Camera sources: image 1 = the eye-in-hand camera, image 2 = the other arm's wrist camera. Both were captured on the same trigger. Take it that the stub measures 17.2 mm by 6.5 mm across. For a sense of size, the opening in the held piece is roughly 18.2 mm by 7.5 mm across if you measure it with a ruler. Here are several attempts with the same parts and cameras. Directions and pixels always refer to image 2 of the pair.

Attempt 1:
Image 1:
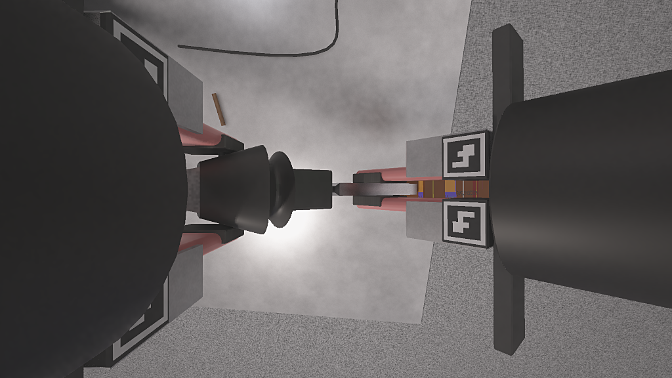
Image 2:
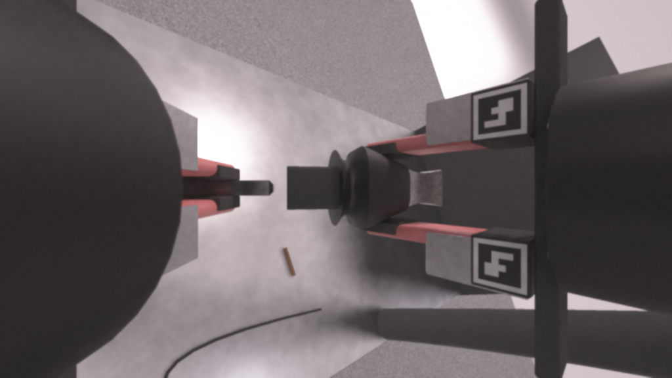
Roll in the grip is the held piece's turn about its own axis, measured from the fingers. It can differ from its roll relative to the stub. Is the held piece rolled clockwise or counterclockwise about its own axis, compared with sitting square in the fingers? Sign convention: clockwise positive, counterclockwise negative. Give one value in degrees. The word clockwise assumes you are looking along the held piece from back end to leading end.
0

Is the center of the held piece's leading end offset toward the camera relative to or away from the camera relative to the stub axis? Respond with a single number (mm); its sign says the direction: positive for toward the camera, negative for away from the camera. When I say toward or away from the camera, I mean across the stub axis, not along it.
0.0

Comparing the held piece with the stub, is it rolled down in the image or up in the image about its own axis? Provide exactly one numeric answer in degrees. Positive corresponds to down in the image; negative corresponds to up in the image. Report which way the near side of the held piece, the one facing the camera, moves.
0

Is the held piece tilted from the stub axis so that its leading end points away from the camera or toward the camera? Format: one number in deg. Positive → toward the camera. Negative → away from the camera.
0

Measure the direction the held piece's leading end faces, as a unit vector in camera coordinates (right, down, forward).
[-0.98, 0.00, -0.19]

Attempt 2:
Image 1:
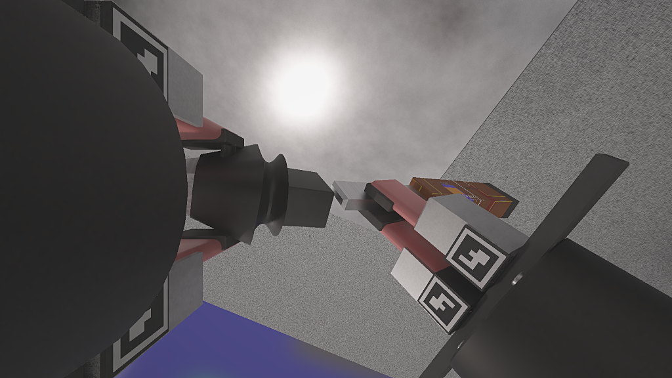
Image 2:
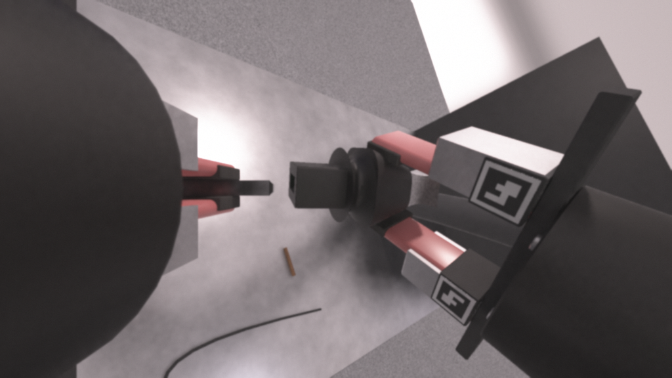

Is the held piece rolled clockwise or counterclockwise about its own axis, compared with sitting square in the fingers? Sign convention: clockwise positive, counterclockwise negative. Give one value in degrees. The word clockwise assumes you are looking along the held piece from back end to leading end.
22

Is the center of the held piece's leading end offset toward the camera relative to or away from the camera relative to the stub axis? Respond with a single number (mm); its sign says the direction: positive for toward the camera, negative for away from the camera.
-0.3

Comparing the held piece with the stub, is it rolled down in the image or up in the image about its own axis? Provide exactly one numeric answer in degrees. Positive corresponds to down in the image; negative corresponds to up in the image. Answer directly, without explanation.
9

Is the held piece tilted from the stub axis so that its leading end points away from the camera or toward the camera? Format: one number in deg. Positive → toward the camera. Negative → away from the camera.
6

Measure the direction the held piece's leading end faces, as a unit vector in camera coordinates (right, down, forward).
[-0.96, -0.03, -0.28]

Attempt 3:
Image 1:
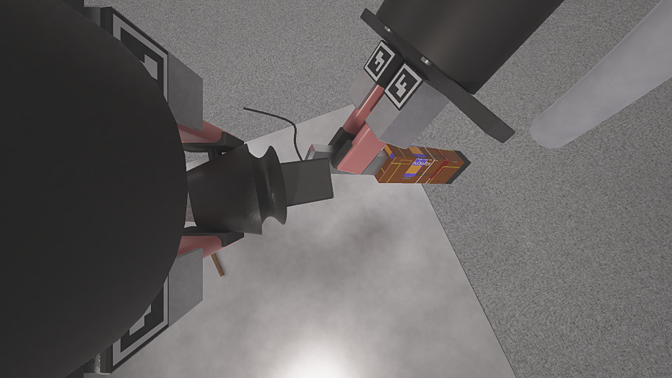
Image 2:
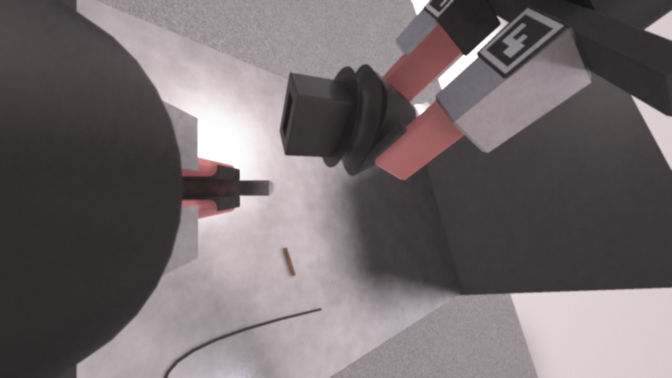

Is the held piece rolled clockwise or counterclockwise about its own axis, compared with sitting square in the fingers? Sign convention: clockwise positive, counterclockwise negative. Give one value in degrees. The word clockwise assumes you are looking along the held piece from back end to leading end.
1

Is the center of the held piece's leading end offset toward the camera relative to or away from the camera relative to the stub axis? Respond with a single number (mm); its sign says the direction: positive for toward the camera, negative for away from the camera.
9.4

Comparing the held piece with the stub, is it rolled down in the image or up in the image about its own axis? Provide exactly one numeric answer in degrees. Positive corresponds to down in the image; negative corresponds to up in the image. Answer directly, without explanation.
-42

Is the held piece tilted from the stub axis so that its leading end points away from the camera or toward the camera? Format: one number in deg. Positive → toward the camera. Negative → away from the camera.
13

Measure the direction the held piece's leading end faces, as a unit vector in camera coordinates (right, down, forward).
[-0.92, 0.01, -0.40]

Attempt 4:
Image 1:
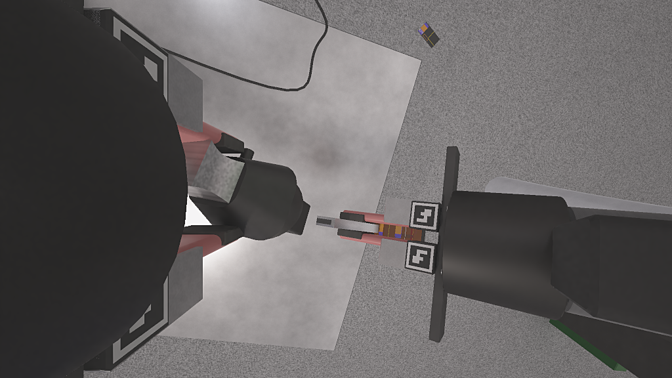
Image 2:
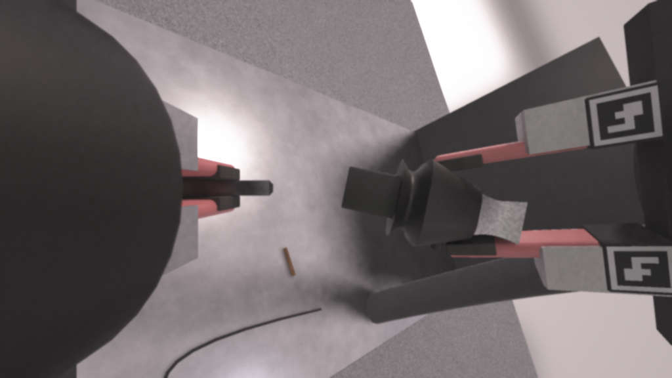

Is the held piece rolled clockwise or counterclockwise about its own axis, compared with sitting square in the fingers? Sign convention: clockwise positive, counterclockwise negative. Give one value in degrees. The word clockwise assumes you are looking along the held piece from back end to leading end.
7

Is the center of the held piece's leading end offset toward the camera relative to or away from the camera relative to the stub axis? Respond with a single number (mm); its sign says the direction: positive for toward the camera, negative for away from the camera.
1.7

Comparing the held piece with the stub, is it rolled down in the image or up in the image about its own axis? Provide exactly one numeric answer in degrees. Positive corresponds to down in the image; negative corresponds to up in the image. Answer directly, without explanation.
0

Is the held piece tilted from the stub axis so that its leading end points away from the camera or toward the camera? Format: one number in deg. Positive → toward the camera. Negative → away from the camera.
-19

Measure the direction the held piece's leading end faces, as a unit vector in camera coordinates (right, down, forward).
[-0.97, -0.20, 0.14]
